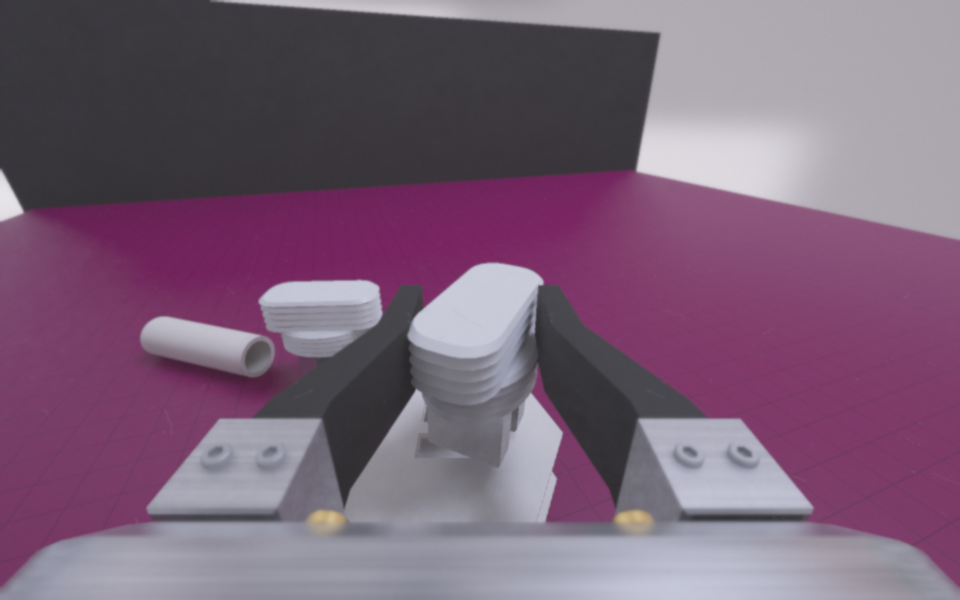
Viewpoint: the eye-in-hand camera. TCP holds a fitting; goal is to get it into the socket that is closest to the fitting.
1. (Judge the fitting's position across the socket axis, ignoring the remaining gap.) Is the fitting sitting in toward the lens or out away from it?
in
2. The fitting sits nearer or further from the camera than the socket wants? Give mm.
Nearer, 9 mm.
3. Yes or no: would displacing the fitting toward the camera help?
No
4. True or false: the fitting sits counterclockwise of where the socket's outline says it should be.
False.
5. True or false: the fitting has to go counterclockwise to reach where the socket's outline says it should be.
True.
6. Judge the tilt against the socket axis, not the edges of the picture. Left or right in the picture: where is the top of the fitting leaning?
Right
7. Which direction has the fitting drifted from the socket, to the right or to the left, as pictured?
It has drifted to the right.
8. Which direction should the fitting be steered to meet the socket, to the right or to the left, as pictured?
It should be steered to the left.
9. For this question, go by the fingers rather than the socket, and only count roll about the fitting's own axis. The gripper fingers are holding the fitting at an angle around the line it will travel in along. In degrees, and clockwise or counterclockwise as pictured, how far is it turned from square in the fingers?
23.0 degrees, clockwise
